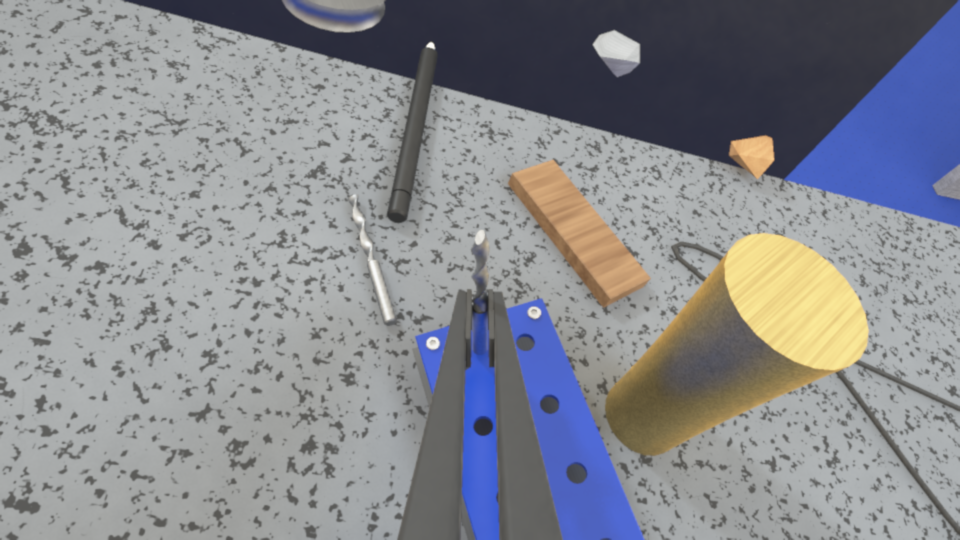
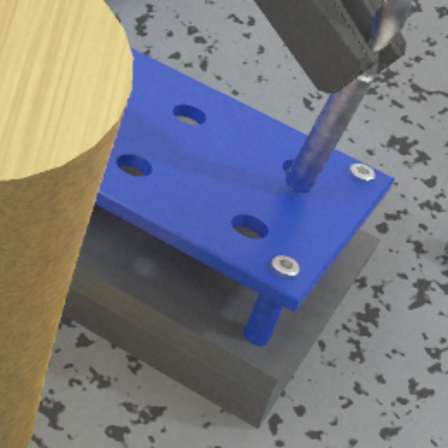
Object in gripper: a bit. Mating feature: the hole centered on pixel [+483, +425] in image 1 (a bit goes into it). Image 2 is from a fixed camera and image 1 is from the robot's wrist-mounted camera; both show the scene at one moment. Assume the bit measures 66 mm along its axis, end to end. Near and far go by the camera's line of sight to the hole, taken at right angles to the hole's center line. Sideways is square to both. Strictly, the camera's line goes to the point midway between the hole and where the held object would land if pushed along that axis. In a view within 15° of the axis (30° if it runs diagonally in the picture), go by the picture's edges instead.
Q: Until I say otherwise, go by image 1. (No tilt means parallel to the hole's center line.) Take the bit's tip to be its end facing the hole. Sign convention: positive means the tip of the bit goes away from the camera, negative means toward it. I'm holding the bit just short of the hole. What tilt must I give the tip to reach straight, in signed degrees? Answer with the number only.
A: 6
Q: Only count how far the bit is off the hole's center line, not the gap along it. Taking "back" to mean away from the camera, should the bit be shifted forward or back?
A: forward
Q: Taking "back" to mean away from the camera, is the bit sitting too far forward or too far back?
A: too far back
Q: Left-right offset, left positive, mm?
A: 1 mm
